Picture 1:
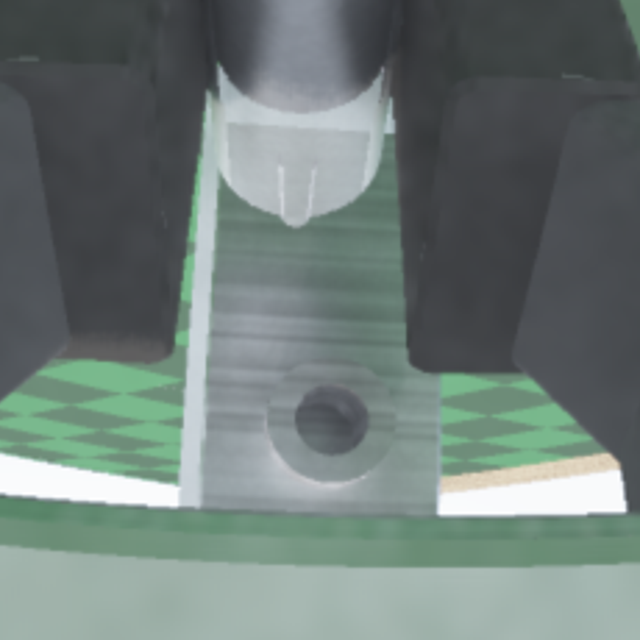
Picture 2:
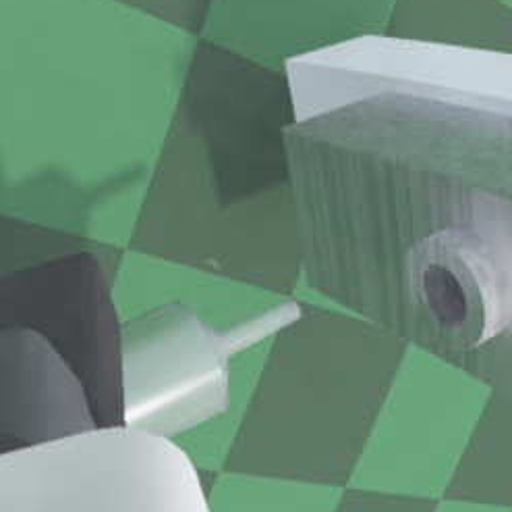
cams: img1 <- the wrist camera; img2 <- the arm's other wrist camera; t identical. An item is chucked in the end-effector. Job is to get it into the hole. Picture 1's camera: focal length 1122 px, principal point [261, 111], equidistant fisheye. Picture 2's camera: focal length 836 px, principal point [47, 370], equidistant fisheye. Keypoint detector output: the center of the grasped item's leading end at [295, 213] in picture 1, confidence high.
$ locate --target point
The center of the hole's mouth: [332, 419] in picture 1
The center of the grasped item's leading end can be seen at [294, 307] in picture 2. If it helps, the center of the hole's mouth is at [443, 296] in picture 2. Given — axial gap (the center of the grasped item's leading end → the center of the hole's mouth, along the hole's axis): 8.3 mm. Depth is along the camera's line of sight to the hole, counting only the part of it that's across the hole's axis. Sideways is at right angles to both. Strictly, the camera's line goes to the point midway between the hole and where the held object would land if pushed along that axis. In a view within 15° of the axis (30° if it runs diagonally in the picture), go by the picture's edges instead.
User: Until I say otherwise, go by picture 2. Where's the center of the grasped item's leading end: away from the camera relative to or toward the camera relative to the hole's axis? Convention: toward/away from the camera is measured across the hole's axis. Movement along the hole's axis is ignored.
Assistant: Away

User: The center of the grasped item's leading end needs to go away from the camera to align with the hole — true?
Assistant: No

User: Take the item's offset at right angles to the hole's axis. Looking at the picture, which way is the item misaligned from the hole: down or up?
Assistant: Up

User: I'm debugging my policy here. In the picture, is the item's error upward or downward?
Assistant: Upward

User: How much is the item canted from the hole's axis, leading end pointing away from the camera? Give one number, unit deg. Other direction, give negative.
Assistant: -7

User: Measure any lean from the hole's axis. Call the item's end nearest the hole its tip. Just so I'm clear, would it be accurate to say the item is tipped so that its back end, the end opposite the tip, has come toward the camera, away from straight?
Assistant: No
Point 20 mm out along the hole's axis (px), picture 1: [360, 375]
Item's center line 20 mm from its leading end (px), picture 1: [299, 107]
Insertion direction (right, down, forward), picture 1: [-0.06, 0.45, 0.89]
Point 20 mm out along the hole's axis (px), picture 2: [304, 367]
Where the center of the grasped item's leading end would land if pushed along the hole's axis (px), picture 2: [343, 284]
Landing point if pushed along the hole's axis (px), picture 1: [288, 241]
